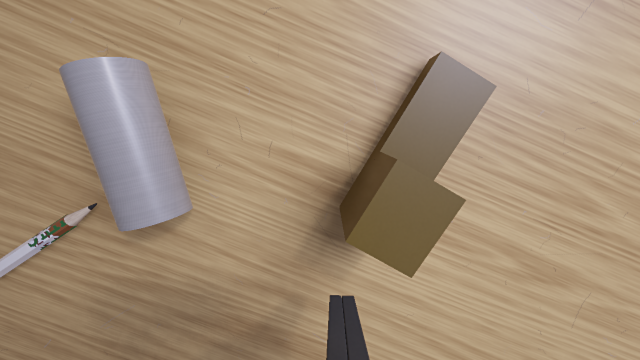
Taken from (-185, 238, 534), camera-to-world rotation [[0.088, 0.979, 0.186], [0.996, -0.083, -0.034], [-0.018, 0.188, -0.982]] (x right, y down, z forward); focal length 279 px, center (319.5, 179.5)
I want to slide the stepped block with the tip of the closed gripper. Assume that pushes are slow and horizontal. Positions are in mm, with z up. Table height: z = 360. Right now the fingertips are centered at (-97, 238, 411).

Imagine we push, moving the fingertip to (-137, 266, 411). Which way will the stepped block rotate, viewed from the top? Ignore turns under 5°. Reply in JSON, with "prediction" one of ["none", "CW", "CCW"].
{"prediction": "none"}

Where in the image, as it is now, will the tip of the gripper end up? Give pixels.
(394, 228)

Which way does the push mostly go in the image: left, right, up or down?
up

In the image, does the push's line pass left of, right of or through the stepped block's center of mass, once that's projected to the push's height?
Through it

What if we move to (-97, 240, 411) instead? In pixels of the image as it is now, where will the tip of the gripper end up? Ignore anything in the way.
(345, 308)

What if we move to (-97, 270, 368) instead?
(386, 261)
